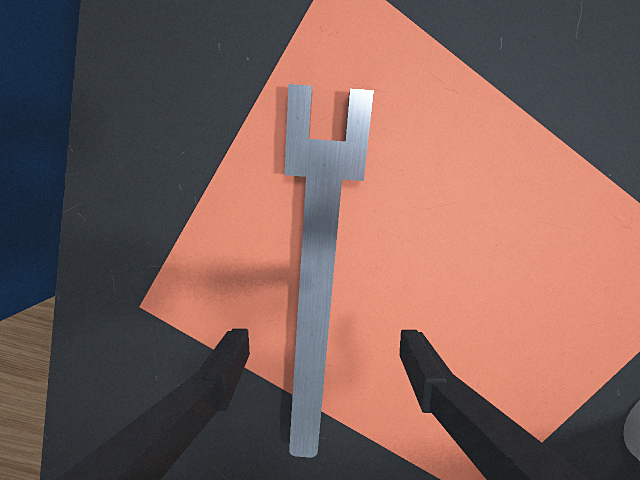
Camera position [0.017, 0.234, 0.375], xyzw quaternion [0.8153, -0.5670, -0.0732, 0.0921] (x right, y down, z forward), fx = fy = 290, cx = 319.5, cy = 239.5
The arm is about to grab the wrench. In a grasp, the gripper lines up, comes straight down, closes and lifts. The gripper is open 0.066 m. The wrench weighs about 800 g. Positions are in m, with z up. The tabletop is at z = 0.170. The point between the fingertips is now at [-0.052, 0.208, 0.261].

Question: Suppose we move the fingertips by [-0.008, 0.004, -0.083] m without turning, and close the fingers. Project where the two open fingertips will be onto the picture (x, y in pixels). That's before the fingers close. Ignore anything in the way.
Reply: [269, 283] and [360, 283]

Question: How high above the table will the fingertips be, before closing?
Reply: 0.008 m

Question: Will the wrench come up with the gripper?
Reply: Yes

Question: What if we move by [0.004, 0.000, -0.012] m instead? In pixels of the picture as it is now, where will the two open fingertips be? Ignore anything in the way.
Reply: [258, 319] and [397, 320]

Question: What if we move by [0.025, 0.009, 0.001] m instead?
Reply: [245, 286] and [405, 286]

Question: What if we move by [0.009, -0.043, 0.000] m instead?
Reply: [346, 356] and [496, 357]

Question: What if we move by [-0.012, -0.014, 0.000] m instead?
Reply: [271, 374] and [417, 375]
